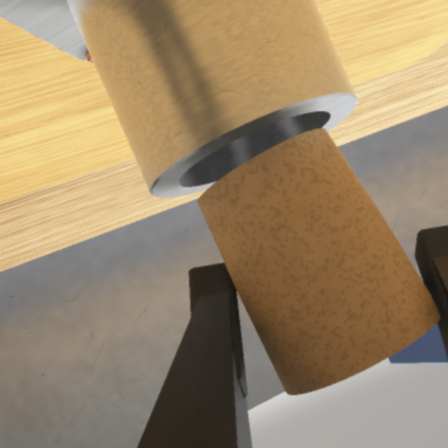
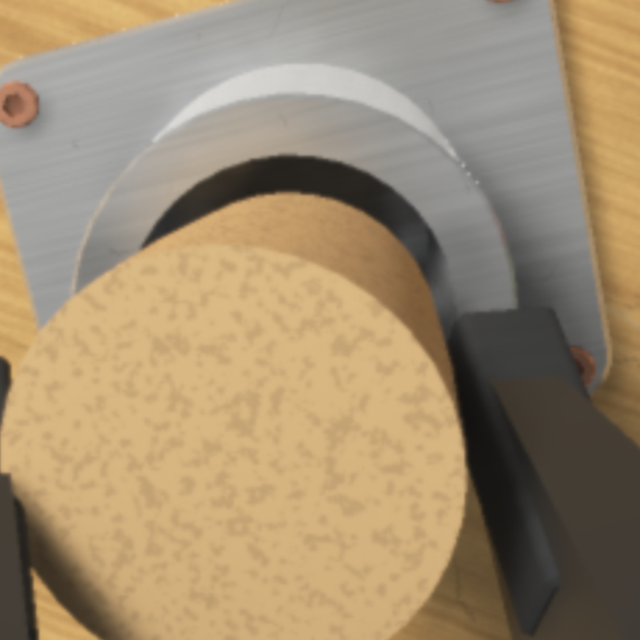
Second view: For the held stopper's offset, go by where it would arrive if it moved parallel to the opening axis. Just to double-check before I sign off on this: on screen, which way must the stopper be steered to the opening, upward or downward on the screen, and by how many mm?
Upward, 1.1 mm
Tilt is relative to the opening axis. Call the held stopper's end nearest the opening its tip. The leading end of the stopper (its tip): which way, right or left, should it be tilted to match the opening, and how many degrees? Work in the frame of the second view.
Left, 5.0°
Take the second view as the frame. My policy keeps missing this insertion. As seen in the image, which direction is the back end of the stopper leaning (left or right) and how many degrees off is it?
Left, 5.0 degrees
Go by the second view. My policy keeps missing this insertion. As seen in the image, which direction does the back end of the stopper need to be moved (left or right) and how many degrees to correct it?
Right, 5.0 degrees
